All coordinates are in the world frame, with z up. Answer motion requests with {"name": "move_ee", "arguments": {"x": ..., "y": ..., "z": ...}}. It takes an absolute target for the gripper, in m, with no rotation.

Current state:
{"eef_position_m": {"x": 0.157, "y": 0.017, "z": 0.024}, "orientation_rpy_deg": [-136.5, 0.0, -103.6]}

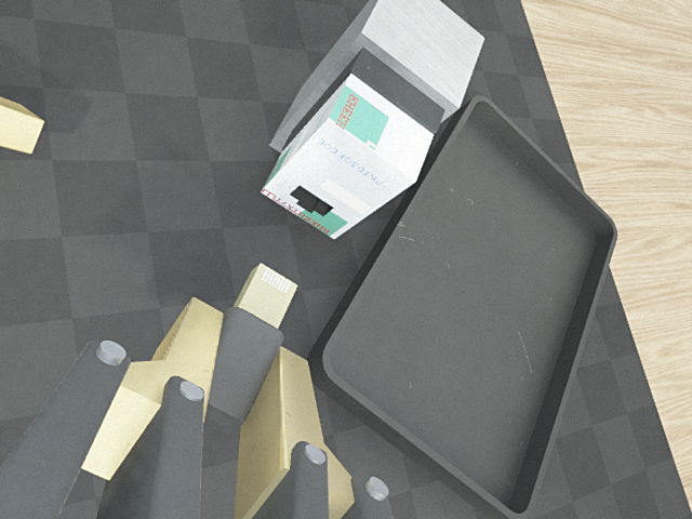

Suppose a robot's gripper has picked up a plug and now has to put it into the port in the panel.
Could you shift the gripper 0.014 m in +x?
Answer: {"name": "move_ee", "arguments": {"x": 0.171, "y": 0.017, "z": 0.024}}
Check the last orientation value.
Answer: [-136.5, 0.0, -103.6]
